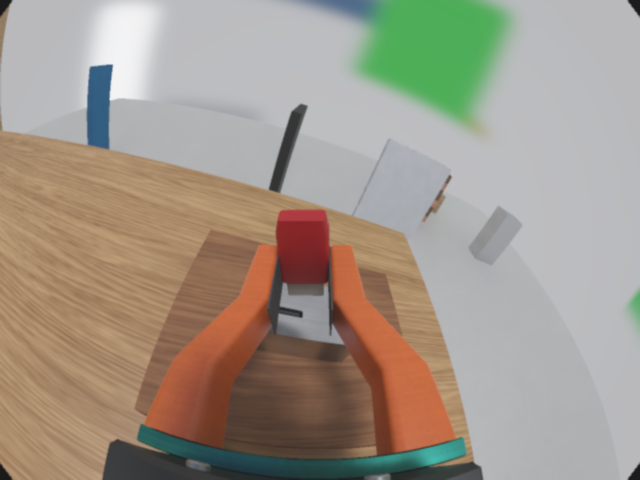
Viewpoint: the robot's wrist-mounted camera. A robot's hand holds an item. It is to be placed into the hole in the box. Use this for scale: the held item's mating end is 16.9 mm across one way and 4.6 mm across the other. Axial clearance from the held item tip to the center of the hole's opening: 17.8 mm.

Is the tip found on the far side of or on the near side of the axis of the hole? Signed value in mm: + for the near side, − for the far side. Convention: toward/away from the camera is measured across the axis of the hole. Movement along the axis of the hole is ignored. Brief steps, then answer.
Tip at [306, 292], hole at [287, 311]
Gap along the axis ≈ 17.8 mm
Pushed straight in, it lands at [296, 312]
Its miss has a component of 2.9 px to the far side
Scale that way ≈ 1.49 px/mm
Offset = 2.9 / 1.49 = 1.9 mm
Final answer: -1.9
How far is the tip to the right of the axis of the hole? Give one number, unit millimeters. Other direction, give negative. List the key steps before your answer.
Tip at [306, 292], hole at [287, 311]
Gap along the axis ≈ 17.8 mm
Pushed straight in, it lands at [296, 312]
Its miss has a component of 9.1 px right
Scale that way ≈ 1.9 px/mm
Offset = 9.1 / 1.9 = 4.8 mm
Final answer: 4.8
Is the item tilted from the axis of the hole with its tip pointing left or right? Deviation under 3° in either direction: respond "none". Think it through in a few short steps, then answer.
Tip at [306, 292]
30 mm back along its center line: [303, 242]
If it were straight, that would be at [328, 245]
The difference has a component of 23.8 px left
At about 2.53 px/mm, that's 23.8 / 2.53 = 9.4 mm
Its top leans asin(9.4 / 30) = 18° that way, so its tip points right
Final answer: Right
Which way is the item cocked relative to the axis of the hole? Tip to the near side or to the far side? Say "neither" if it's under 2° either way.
Far side
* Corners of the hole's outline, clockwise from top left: [271, 304], [302, 311], [302, 318], [270, 311]
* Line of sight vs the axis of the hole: 37°
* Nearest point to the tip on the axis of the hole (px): [295, 290]
